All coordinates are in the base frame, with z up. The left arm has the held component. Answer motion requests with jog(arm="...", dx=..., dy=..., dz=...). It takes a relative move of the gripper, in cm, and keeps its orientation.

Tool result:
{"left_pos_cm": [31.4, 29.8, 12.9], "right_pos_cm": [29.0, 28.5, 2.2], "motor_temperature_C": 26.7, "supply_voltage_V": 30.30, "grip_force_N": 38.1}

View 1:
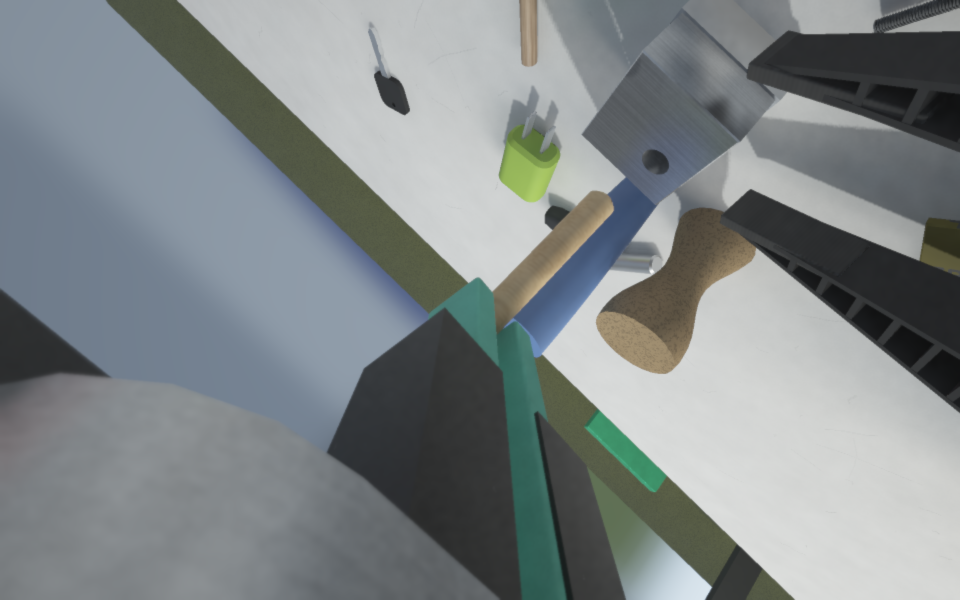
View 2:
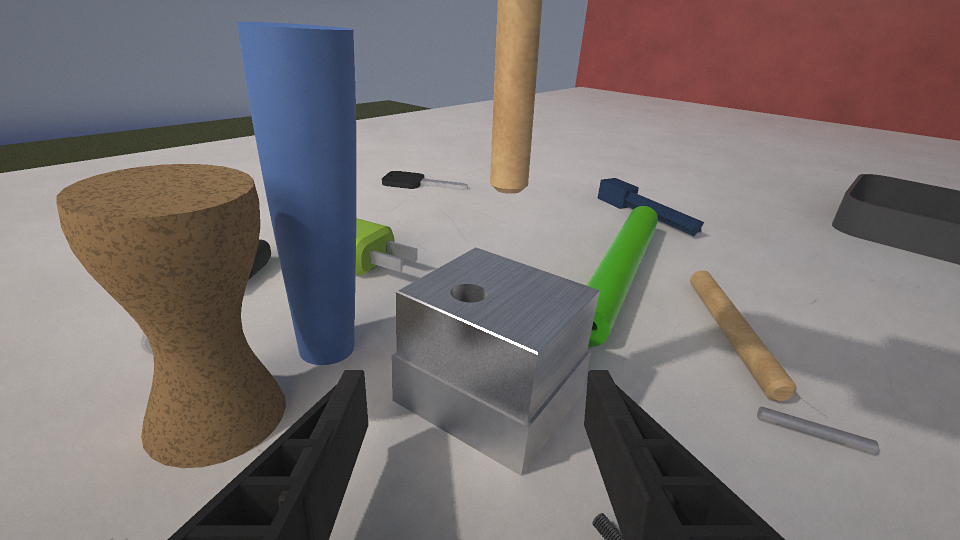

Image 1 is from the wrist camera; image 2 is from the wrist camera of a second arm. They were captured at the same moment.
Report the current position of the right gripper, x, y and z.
[29.0, 28.5, 2.2]
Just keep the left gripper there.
jog(arm="left", dx=0.0, dy=0.0, dz=0.0)
